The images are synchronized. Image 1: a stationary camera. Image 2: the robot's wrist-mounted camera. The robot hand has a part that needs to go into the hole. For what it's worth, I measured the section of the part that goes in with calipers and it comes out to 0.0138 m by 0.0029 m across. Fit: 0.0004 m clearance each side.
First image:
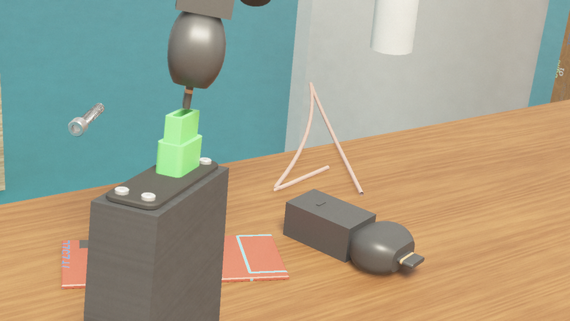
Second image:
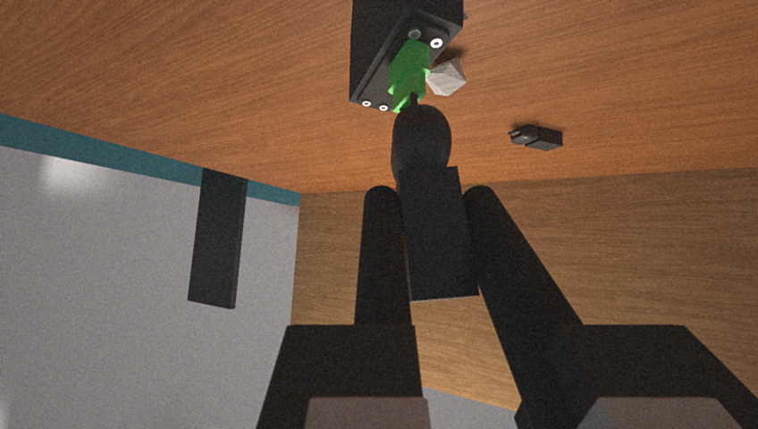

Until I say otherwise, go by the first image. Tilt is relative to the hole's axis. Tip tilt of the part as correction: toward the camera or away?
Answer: As correction, the tip should be tilted 4° away from the camera.

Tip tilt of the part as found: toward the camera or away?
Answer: As found, the tip is tilted 4° toward the camera.

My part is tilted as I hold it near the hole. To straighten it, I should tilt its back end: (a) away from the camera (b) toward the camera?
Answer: b

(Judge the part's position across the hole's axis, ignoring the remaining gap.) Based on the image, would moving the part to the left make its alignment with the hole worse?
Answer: No

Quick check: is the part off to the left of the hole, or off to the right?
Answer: It's off to the right.

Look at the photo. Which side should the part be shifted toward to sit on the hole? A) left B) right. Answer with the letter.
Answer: A

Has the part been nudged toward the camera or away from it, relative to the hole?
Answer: Away from it

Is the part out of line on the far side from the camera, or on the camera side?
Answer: On the far side from the camera, 3.6 mm.

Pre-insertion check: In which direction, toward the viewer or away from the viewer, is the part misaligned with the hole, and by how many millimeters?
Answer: Away from the viewer, 3.6 mm

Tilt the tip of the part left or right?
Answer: Right

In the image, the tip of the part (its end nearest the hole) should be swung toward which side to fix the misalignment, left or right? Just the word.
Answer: right

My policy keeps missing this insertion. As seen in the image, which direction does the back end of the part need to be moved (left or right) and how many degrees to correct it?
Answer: Left, 5 degrees
